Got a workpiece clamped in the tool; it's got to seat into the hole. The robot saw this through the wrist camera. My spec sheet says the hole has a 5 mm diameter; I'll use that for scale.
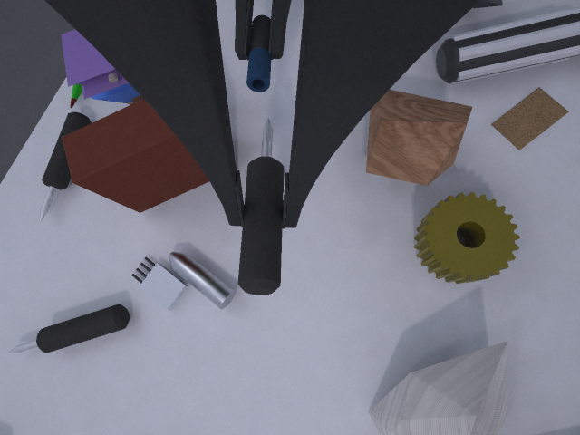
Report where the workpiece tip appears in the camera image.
(268, 118)
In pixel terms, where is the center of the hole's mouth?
(258, 84)
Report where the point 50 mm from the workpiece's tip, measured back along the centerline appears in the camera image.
(261, 245)
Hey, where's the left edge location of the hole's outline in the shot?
(251, 83)
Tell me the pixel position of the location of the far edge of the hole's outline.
(258, 89)
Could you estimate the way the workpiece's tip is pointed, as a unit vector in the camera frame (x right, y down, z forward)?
[0.02, -0.90, 0.43]
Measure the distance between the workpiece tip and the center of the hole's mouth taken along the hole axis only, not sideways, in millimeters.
15.2 mm
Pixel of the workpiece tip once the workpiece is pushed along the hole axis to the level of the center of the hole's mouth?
(270, 88)
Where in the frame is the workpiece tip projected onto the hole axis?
(255, 115)
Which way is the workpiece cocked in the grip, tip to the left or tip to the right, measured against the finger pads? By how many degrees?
0 degrees
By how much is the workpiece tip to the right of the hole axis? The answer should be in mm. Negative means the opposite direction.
+4.7
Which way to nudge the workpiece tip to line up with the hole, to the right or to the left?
left
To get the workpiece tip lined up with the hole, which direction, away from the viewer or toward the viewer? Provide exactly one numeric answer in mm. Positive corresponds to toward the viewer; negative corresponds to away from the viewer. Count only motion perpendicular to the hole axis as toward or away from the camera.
+1.3
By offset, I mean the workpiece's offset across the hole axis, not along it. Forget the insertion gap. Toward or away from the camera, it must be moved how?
Toward the camera
